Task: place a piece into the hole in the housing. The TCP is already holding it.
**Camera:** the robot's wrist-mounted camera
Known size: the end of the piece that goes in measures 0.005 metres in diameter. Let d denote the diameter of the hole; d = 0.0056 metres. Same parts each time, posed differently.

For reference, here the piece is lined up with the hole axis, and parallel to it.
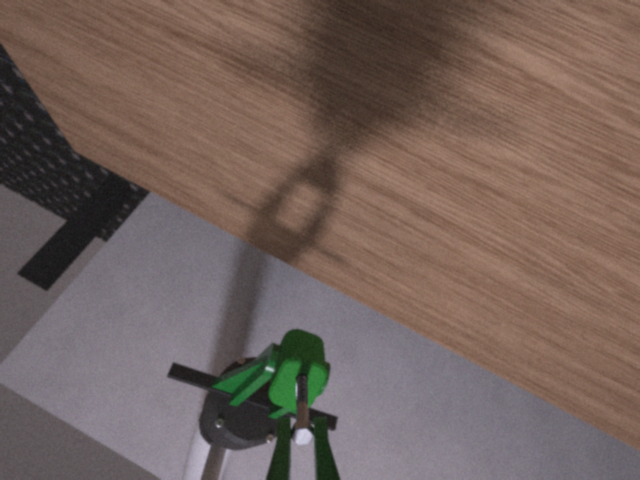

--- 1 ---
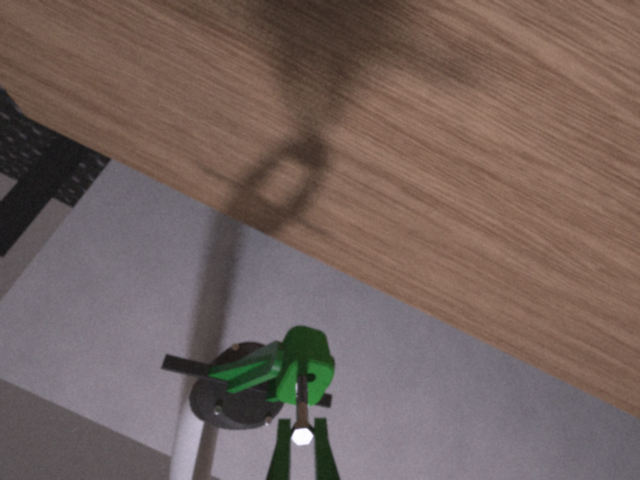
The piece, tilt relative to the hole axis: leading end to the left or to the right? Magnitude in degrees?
4 degrees right

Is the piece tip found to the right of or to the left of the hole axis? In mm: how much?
3.6 mm left

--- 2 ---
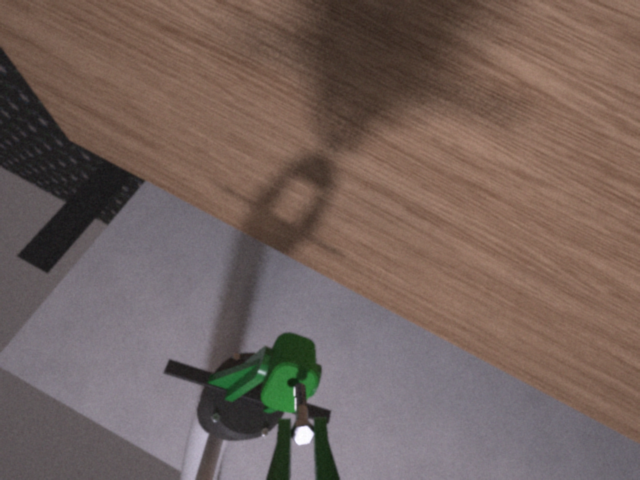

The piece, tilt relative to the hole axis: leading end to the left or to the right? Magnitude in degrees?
2 degrees left

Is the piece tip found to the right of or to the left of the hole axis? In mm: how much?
3.1 mm right

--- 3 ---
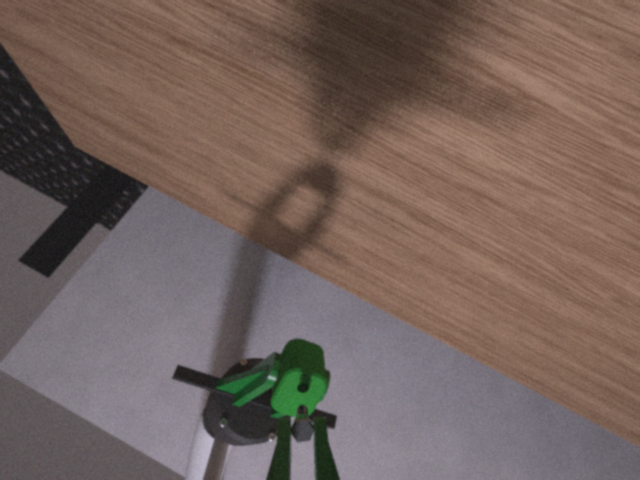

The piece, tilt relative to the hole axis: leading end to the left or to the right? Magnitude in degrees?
0 degrees

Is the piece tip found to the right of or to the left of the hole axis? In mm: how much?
0.3 mm left

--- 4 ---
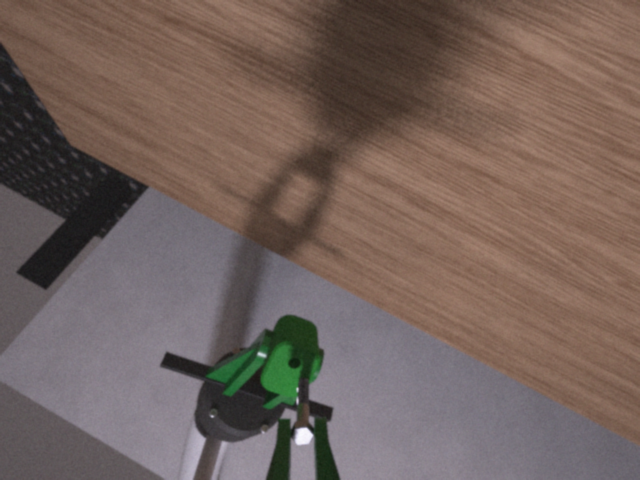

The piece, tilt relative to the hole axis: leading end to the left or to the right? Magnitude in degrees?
1 degree right

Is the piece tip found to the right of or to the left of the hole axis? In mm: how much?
4.0 mm right

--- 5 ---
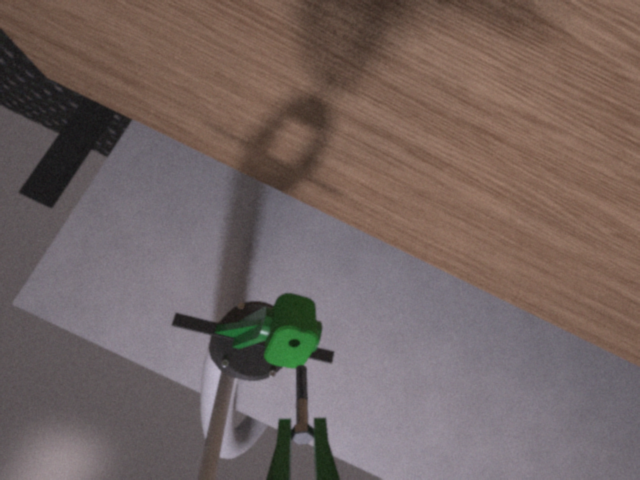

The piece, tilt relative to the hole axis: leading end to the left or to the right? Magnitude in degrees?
0 degrees

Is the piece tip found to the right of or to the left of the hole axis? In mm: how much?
3.0 mm right
